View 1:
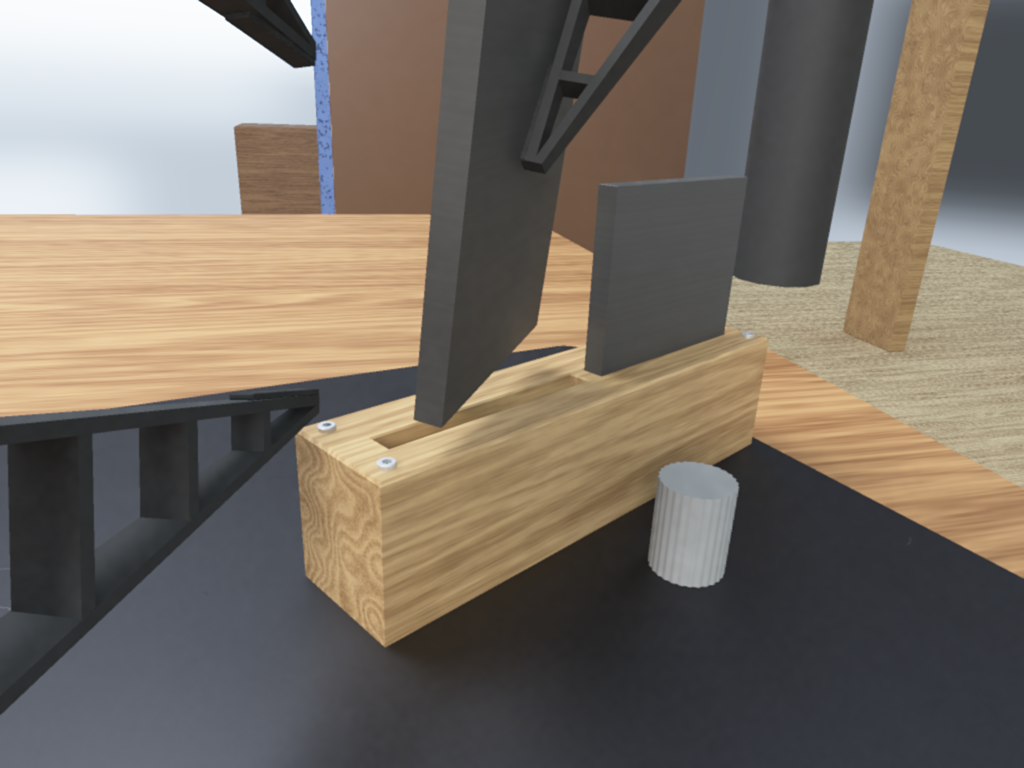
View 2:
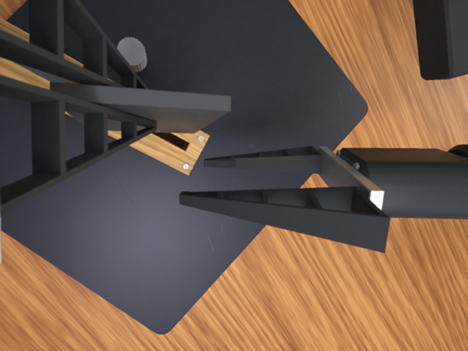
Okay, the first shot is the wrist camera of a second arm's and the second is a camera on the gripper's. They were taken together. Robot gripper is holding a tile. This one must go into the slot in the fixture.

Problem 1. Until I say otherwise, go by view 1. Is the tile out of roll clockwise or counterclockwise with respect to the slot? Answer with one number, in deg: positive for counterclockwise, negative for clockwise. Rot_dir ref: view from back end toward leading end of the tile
27.3
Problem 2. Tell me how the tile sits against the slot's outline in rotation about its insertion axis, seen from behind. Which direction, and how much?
Counterclockwise, 27.3 degrees
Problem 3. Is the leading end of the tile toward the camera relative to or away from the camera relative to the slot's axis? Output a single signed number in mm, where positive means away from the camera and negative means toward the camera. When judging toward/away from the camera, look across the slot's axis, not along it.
0
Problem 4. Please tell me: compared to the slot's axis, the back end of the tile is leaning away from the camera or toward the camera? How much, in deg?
toward, 5.9°
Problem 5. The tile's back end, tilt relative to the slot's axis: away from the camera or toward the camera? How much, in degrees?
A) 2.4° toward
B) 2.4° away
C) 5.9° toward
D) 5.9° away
C
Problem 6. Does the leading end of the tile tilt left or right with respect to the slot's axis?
left
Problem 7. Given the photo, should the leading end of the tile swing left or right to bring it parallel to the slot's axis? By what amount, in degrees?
right, 5.3°
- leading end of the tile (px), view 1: (484, 365)
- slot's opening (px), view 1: (492, 405)
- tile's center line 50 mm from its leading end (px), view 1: (510, 168)
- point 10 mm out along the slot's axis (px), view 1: (493, 370)
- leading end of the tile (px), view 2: (145, 127)
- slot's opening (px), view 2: (145, 124)
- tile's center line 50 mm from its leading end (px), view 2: (146, 115)
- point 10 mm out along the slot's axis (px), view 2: (144, 124)
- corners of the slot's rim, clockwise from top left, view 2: (101, 95), (189, 143), (185, 151), (96, 104)
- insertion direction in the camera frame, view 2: [-0.24, -0.15, 0.96]
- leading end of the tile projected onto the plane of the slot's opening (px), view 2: (145, 127)
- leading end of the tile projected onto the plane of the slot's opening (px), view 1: (483, 404)
